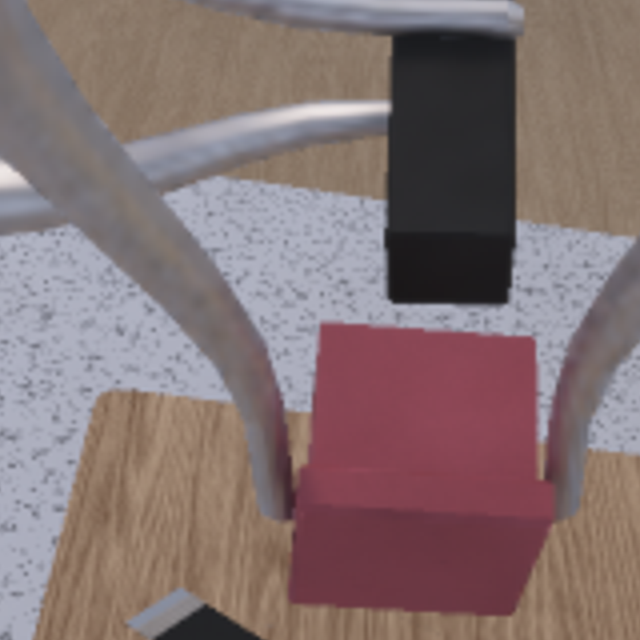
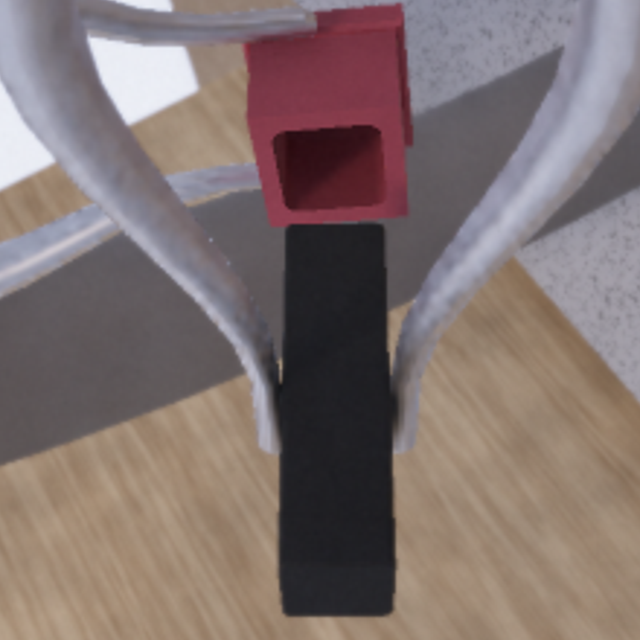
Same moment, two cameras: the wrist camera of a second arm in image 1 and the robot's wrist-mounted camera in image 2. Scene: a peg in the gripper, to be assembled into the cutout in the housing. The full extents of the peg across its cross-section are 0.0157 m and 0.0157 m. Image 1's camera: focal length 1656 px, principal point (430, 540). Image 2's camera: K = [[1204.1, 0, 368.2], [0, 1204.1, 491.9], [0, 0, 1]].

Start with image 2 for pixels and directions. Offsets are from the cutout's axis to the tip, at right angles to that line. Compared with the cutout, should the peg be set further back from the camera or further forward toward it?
Further forward
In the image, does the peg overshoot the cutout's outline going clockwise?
Yes.
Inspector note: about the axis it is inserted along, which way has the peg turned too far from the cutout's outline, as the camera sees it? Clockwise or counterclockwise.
clockwise
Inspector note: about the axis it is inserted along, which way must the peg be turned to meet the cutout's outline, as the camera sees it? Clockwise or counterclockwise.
counterclockwise
